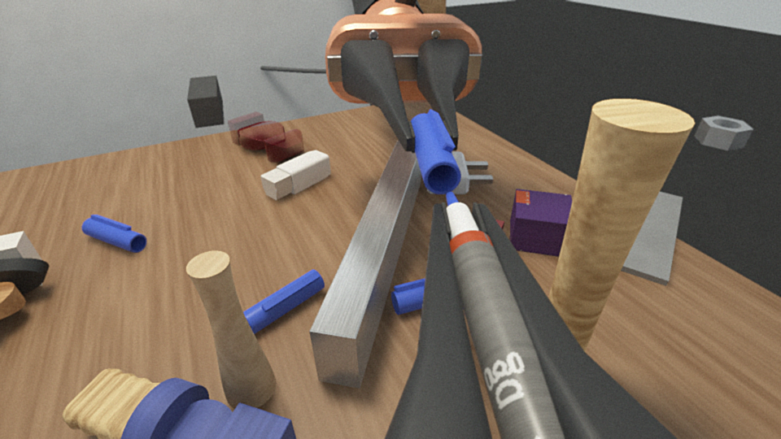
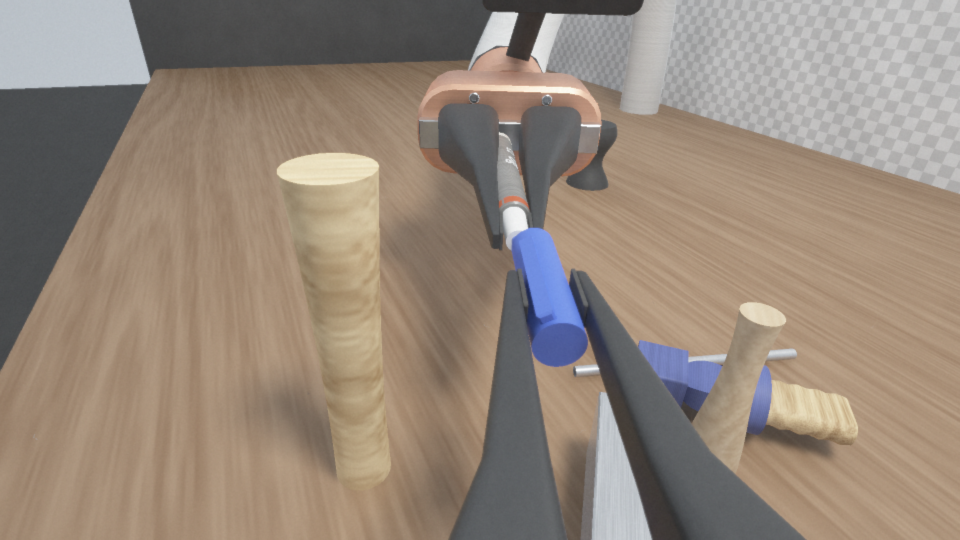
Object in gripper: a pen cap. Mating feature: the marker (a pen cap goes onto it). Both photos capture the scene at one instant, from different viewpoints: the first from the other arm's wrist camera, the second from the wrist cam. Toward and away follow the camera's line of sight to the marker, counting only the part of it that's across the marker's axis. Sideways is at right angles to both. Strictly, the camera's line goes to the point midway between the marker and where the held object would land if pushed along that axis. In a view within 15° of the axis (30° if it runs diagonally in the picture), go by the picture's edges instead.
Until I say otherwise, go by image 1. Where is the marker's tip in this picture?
(449, 195)
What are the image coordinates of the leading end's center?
(442, 178)
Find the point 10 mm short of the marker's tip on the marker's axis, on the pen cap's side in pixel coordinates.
(444, 179)
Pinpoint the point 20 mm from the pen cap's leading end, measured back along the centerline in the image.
(432, 151)
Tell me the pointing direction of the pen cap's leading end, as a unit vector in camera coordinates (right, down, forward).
[0.07, 0.55, -0.83]
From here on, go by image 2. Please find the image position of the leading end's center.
(532, 246)
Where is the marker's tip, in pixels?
(521, 259)
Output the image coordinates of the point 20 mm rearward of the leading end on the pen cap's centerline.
(543, 285)
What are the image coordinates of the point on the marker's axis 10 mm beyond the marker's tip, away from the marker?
(525, 277)
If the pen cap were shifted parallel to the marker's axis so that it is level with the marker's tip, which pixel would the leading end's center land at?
(531, 243)
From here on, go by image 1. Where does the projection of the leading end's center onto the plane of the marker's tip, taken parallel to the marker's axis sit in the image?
(443, 181)
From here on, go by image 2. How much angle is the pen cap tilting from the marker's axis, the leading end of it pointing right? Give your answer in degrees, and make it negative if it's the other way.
-0.6
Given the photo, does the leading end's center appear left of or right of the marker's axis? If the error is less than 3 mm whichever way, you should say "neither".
right
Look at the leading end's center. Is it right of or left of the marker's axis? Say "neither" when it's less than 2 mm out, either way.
right
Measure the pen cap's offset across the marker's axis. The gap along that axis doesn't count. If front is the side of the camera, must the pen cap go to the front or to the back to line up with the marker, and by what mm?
To the back, 4.2 mm.
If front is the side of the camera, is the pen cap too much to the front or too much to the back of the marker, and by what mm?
Too much to the front, 4.2 mm.
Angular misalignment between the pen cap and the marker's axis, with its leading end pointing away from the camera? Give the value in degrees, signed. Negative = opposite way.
-0.2
